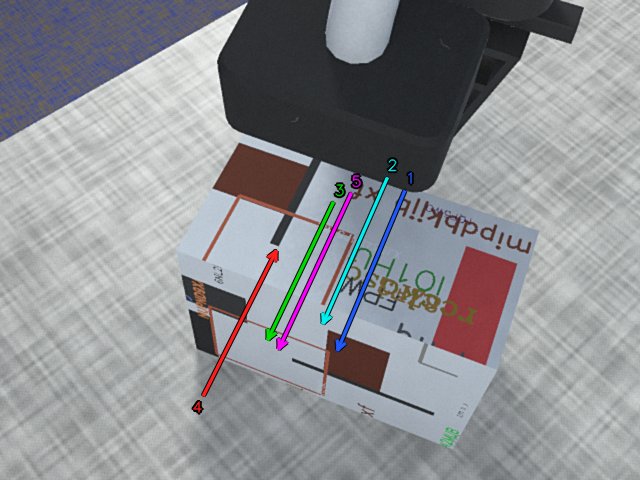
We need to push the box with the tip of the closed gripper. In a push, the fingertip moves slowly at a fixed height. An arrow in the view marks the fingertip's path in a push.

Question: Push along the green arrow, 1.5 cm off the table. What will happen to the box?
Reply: It slides, and turns counterclockwise by about 30° (seen from above).
